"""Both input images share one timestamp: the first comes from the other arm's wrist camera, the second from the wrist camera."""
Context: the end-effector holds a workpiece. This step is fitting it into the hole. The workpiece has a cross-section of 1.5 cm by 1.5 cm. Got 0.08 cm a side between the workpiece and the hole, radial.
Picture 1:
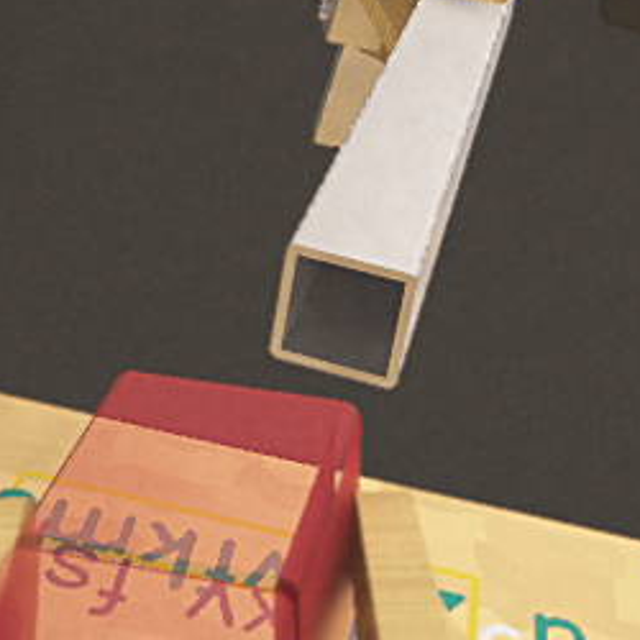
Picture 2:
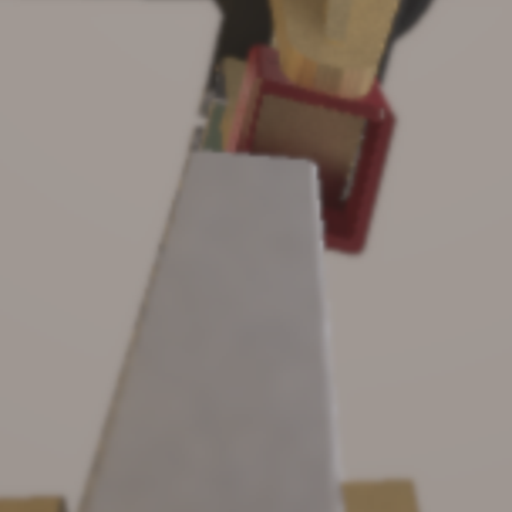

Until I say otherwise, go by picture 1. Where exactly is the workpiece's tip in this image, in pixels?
[342, 316]
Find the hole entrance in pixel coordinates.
[237, 492]
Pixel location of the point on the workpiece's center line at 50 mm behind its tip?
[410, 149]
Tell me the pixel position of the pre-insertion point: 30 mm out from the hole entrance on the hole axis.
[316, 313]
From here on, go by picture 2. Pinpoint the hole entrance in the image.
[308, 167]
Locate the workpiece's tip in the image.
[246, 221]
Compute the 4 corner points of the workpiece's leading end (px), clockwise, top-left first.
[186, 149], [317, 161], [305, 293], [174, 281]
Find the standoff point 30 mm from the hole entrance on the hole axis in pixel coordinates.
[316, 210]
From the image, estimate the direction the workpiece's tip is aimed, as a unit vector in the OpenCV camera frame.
[0.00, 0.00, 1.00]
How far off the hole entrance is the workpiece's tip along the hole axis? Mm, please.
44.6 mm
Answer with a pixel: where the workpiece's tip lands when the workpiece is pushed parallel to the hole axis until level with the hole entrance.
[246, 154]
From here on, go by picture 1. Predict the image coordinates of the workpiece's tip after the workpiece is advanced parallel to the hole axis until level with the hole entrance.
[235, 577]
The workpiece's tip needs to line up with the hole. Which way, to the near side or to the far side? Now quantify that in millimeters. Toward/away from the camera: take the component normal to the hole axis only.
near side, 8.4 mm
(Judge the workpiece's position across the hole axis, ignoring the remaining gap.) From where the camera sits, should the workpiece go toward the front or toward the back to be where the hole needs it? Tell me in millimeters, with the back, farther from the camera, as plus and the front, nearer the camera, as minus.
-8.4 mm
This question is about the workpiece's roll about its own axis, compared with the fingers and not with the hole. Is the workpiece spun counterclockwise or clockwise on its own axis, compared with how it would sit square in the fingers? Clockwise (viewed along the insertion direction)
clockwise
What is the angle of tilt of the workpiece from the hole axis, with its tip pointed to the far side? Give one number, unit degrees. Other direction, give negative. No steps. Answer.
-1
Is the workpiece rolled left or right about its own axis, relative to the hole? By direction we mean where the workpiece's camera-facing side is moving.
right
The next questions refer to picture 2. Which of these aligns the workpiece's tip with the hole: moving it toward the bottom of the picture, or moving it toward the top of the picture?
down
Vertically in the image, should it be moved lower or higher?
Lower
